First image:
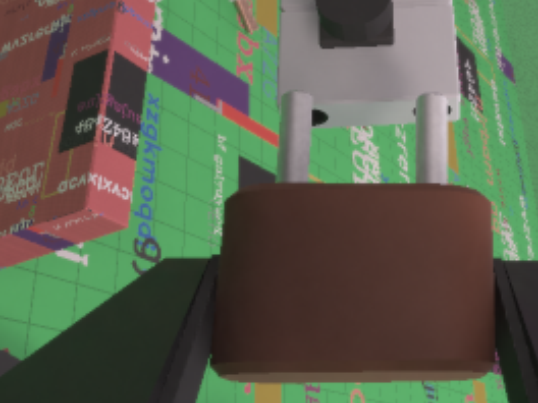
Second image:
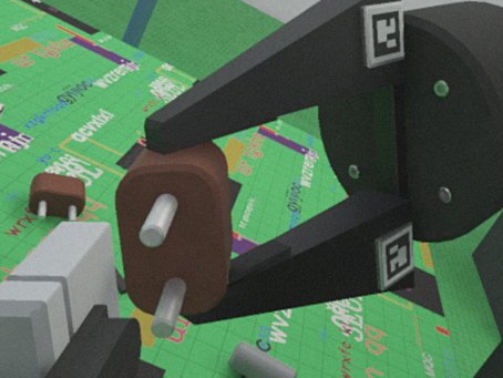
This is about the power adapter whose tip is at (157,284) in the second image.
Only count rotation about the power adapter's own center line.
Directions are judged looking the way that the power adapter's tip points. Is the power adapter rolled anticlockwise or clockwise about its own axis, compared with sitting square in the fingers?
Anticlockwise
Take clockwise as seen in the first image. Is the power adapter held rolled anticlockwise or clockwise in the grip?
Anticlockwise
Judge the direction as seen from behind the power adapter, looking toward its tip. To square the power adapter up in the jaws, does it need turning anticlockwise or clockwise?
Clockwise
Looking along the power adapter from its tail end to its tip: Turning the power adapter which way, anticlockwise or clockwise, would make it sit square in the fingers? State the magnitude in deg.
3° clockwise
